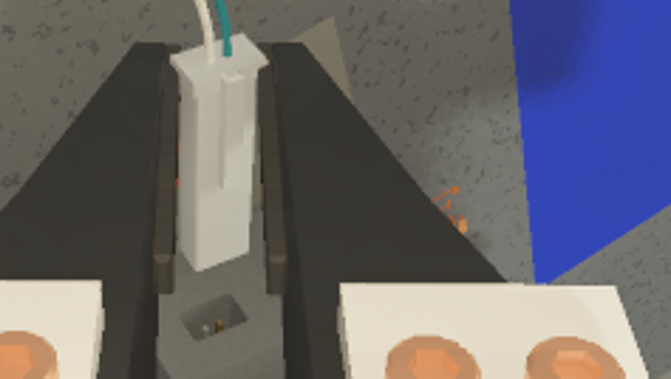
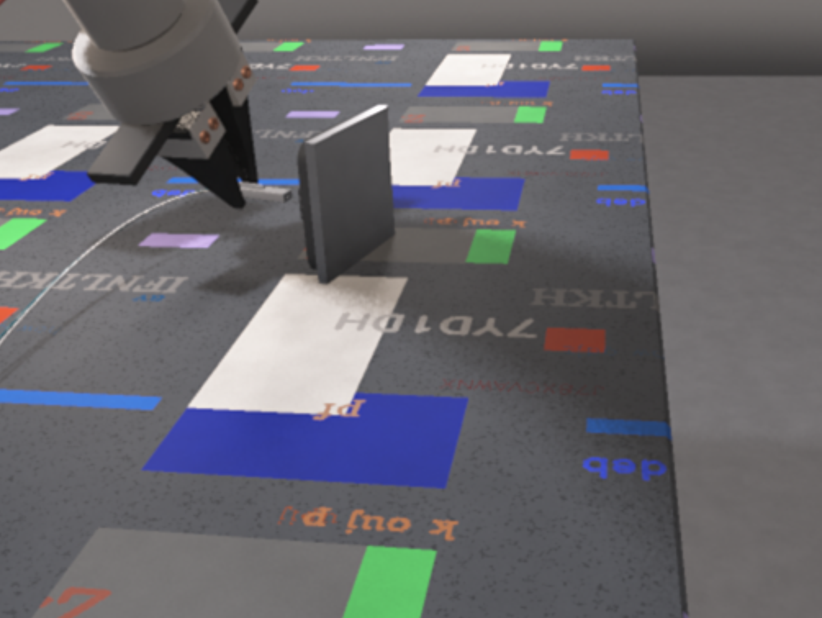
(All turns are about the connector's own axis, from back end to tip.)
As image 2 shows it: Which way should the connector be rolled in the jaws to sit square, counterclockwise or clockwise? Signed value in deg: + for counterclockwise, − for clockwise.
29
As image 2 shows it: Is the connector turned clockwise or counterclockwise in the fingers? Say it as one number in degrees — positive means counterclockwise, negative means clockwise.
-29
